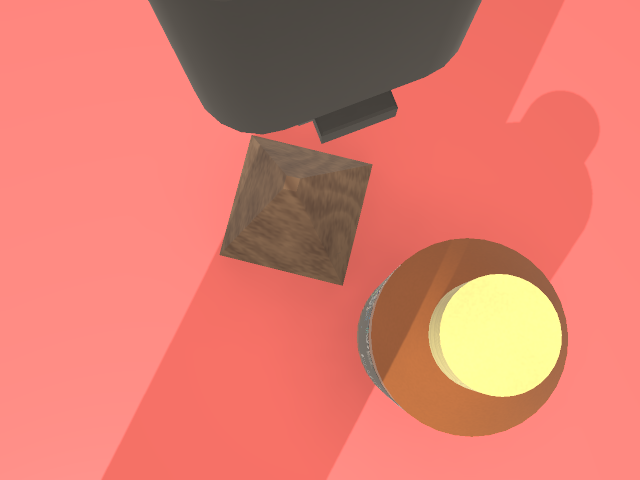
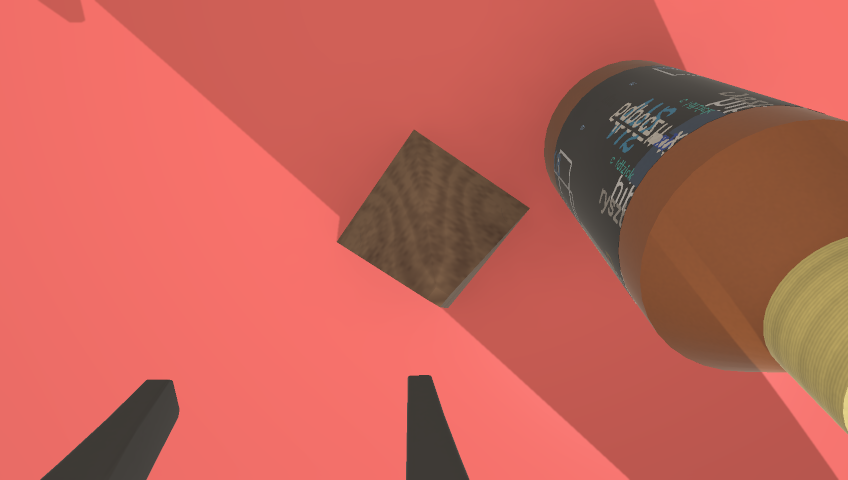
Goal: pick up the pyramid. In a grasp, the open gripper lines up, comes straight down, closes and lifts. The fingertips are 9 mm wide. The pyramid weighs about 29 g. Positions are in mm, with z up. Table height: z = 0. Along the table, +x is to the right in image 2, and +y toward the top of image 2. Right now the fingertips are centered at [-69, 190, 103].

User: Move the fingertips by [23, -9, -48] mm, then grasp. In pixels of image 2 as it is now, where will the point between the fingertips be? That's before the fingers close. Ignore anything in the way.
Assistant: [414, 301]

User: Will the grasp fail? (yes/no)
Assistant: yes

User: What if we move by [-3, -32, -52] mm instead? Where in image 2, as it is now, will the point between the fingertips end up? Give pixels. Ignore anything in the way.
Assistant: [329, 362]

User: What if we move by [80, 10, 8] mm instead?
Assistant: [756, 374]
